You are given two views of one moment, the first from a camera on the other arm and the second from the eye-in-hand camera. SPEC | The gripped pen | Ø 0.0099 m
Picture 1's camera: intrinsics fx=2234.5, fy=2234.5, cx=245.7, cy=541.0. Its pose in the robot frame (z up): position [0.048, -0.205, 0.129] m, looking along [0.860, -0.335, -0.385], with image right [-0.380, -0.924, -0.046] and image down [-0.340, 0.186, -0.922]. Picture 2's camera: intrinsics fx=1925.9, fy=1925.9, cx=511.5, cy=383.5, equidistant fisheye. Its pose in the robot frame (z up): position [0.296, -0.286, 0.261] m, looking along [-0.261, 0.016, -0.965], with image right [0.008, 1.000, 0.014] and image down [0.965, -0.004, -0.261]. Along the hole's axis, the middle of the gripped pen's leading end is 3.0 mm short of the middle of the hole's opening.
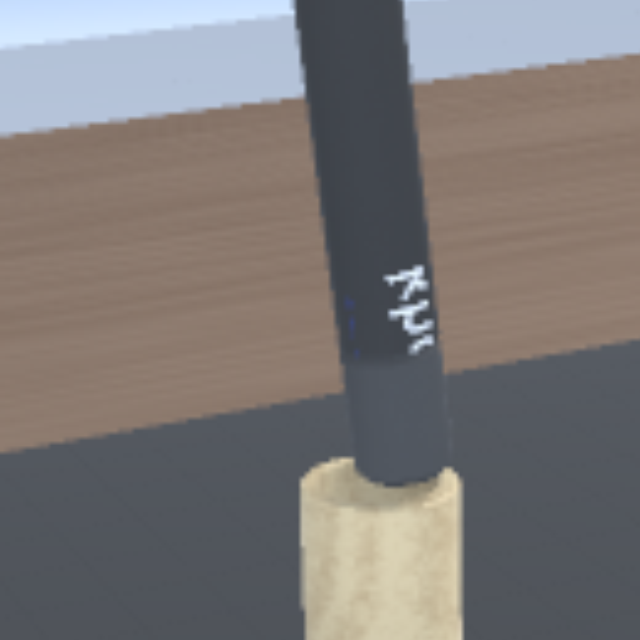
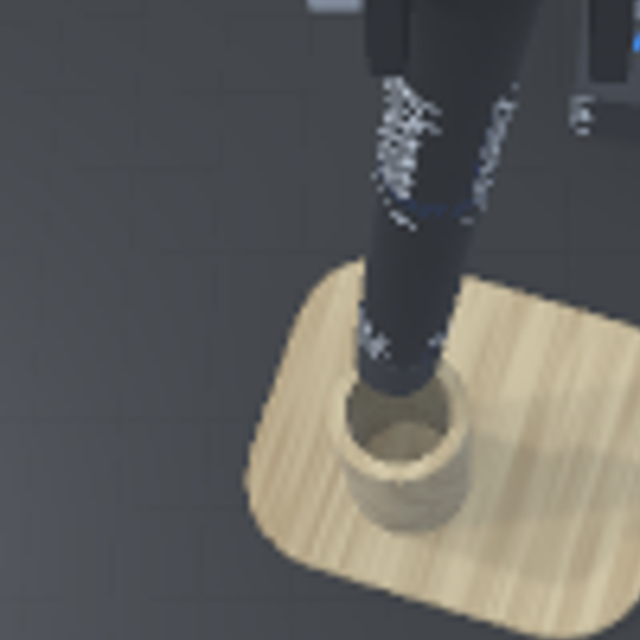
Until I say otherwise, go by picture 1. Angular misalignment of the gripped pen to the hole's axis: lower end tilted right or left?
Right
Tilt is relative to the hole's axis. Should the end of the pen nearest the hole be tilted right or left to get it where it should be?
left
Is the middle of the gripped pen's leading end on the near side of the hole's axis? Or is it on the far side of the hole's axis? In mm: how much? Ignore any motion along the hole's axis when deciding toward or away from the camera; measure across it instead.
5.0 mm to the near side
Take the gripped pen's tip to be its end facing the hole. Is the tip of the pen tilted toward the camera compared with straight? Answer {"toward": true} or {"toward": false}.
{"toward": false}
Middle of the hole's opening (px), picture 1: (379, 480)
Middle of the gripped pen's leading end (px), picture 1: (404, 470)
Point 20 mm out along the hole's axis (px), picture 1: (374, 291)
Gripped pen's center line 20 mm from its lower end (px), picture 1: (381, 279)
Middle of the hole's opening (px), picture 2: (398, 411)
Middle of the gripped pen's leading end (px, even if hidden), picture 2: (396, 357)
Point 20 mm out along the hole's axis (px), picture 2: (390, 364)
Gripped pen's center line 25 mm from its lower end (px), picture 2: (409, 291)
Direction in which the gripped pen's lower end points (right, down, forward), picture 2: [-0.11, 0.25, 0.96]
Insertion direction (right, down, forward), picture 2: [-0.01, 0.26, 0.97]
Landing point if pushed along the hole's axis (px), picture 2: (397, 364)
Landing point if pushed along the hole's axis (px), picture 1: (405, 498)
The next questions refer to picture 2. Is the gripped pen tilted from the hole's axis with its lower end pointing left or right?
Left
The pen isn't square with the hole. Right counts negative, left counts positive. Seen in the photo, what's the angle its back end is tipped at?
-5.5°
